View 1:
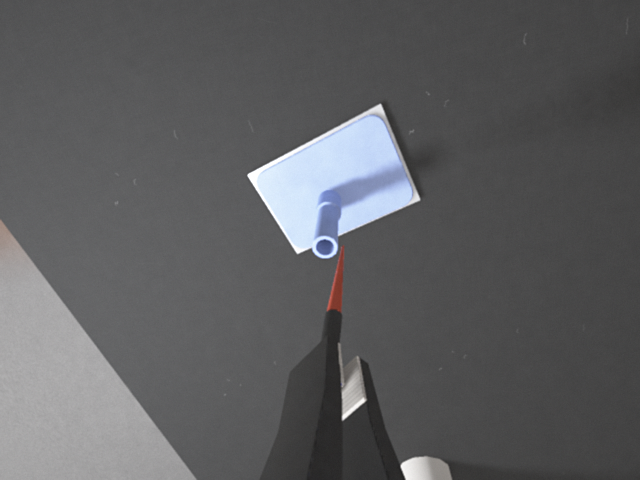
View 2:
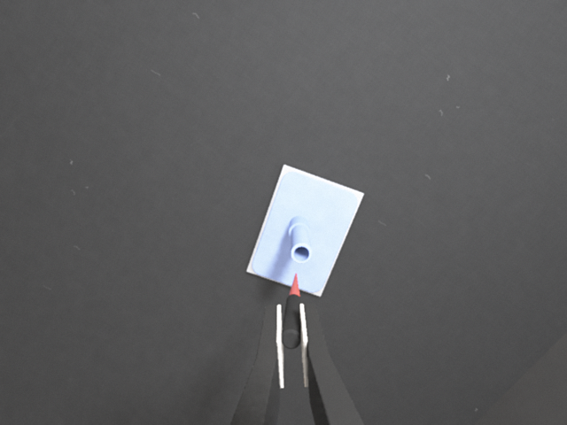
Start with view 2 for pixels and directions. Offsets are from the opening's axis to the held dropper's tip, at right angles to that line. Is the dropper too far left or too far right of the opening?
left
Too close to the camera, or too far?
Too far.
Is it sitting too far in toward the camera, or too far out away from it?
Too far out away from it
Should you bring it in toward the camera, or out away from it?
In toward the camera
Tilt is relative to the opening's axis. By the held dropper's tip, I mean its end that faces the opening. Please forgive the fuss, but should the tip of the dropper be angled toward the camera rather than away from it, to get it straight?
Yes
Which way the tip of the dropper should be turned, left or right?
It should be turned to the left.
